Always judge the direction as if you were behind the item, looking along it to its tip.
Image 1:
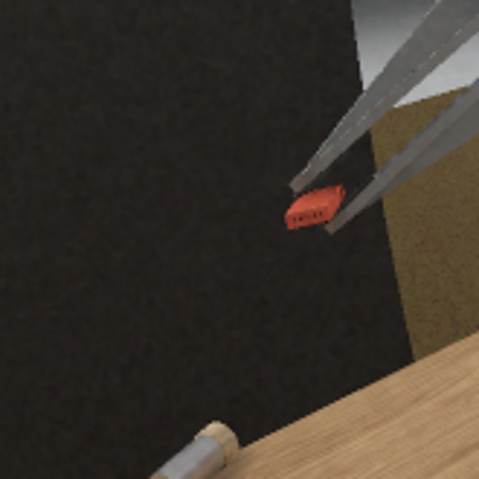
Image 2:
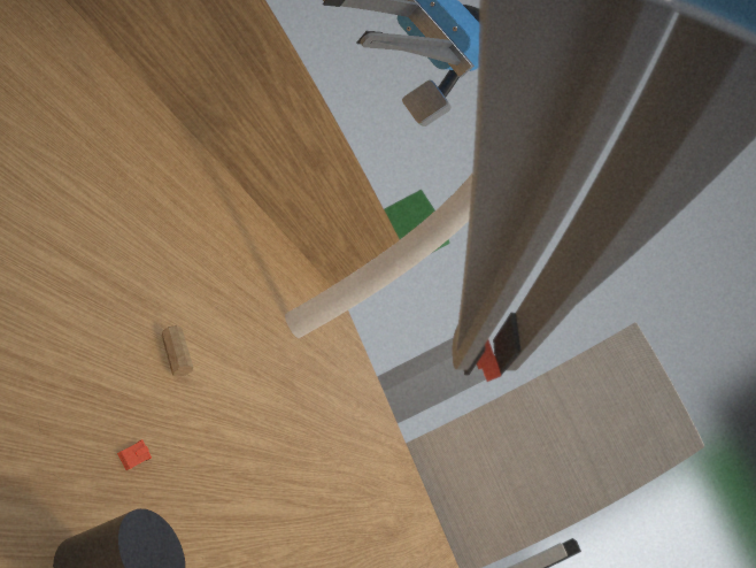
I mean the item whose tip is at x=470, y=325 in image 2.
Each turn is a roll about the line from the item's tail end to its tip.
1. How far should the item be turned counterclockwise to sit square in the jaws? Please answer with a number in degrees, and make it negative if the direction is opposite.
-27
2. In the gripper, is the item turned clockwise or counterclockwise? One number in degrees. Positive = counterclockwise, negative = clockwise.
27
